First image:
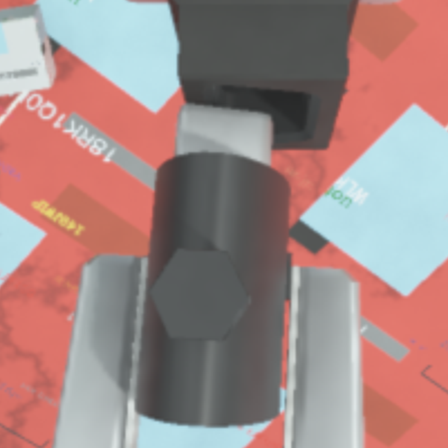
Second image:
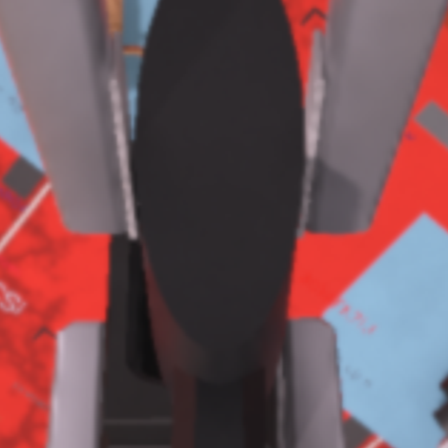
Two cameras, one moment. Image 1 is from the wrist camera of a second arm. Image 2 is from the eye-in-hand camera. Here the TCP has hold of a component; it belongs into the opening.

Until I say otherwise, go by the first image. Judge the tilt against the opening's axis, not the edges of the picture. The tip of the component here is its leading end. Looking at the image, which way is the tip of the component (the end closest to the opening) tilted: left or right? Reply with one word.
right

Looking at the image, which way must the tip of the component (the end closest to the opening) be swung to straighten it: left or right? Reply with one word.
left

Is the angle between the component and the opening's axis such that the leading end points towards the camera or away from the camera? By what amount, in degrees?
3° towards

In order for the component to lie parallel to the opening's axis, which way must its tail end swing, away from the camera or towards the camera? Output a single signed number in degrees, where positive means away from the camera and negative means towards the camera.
-3

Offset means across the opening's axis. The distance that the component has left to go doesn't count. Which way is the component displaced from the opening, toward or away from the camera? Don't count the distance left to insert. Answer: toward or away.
away

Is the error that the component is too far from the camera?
Yes
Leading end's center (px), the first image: [229, 128]
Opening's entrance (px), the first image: [262, 119]
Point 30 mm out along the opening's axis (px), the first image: [262, 392]
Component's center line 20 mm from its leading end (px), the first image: [216, 304]
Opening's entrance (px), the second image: [183, 290]
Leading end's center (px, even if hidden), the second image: [218, 280]
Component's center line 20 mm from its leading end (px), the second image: [219, 185]
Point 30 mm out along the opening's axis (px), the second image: [157, 155]
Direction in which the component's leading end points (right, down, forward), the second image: [0.04, 0.46, 0.89]
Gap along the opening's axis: 0.9 mm
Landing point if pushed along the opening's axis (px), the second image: [219, 283]
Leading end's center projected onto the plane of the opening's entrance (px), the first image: [229, 121]

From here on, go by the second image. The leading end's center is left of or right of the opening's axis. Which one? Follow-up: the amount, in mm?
4.1 mm right

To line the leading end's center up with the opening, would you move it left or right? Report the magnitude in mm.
4.1 mm left
